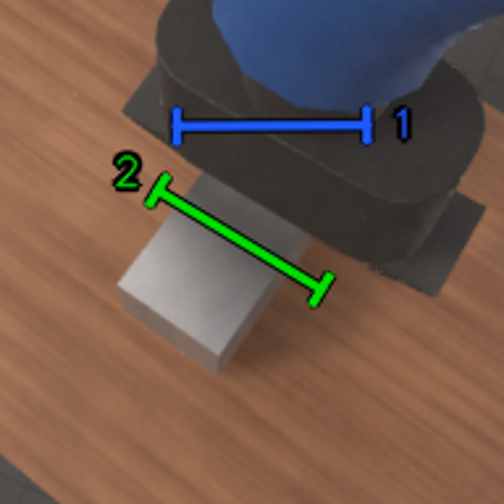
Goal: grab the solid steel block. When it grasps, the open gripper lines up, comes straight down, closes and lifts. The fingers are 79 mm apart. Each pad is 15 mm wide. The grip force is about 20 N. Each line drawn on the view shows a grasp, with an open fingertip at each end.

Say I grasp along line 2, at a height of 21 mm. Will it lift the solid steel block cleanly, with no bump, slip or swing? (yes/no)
yes
